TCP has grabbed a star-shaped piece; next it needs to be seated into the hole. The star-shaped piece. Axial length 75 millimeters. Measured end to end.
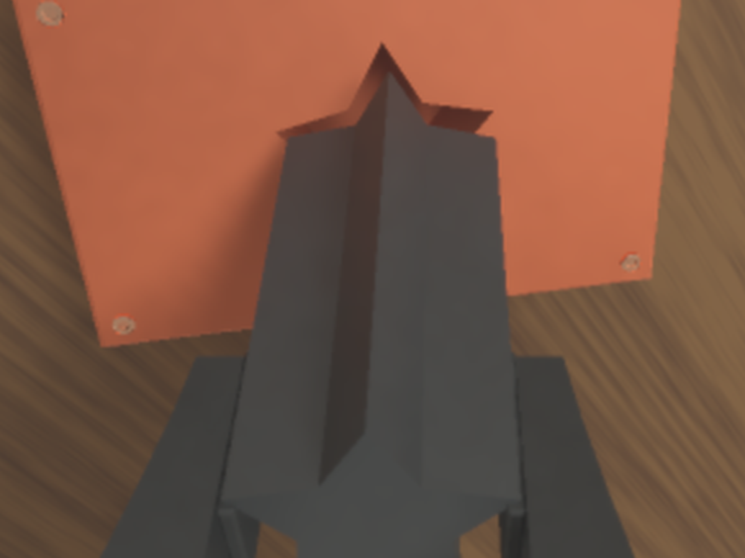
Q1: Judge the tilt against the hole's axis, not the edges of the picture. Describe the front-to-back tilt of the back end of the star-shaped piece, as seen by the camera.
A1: Leaning away from the camera
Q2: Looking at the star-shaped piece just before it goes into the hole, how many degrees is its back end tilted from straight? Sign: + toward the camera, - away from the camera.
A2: -9°
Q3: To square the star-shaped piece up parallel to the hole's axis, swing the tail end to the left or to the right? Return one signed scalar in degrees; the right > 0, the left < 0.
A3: 15
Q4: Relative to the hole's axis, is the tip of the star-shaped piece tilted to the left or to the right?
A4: right
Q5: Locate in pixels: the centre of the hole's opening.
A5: (388, 155)
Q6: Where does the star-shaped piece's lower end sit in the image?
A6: (393, 165)
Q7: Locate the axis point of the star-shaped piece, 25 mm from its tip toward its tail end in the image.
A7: (387, 258)
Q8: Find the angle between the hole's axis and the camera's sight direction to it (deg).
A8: 24
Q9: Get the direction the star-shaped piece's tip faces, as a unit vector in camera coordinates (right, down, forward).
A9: [0.00, -0.72, 0.69]
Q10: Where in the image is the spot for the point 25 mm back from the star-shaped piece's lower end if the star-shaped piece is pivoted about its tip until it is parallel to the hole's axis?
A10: (417, 227)
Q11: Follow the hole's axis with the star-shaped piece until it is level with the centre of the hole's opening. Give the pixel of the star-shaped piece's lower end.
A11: (388, 152)
